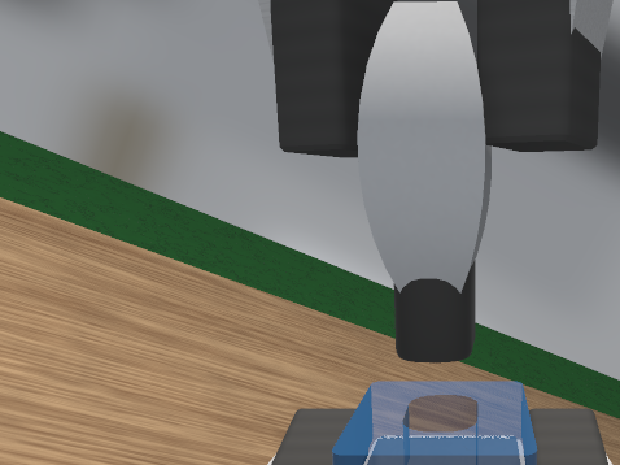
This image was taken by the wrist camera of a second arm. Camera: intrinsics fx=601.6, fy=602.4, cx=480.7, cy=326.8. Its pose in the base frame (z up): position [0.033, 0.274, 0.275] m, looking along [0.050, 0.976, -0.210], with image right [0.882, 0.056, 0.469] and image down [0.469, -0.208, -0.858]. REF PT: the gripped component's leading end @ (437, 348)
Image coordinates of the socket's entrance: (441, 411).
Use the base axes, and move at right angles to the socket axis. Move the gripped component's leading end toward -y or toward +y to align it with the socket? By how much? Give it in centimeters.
+y, 0.18 cm
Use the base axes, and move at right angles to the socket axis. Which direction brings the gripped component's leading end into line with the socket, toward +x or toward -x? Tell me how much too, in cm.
+x, 0.02 cm
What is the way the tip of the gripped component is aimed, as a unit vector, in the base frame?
[0.47, 0.01, -0.88]
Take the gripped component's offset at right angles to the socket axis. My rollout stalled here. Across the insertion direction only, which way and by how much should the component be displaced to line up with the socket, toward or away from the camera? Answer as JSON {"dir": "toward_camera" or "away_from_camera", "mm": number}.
{"dir": "away_from_camera", "mm": 1.8}
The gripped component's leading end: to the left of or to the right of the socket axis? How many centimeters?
Left, 0.04 cm
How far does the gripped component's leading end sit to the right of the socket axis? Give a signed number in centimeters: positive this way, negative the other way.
-0.04
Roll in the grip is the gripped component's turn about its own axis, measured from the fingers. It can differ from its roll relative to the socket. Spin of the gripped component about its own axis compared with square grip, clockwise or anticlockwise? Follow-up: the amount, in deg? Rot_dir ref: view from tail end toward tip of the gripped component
Anticlockwise, 21°
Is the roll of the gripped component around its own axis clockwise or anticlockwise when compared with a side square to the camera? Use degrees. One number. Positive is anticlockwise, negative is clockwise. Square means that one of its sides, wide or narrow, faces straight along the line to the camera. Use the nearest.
-7
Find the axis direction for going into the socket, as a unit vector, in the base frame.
[0.47, 0.00, -0.88]
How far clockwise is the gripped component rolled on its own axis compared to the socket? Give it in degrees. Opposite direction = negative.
3
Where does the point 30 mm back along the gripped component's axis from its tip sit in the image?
(432, 77)
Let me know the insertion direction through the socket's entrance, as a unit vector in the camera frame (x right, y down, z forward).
[0.00, 0.98, 0.21]
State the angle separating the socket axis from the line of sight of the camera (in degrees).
70°
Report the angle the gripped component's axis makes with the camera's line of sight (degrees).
75°
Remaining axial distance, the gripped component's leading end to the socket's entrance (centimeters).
0.86 cm
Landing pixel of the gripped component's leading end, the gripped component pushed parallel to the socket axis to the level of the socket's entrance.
(438, 417)
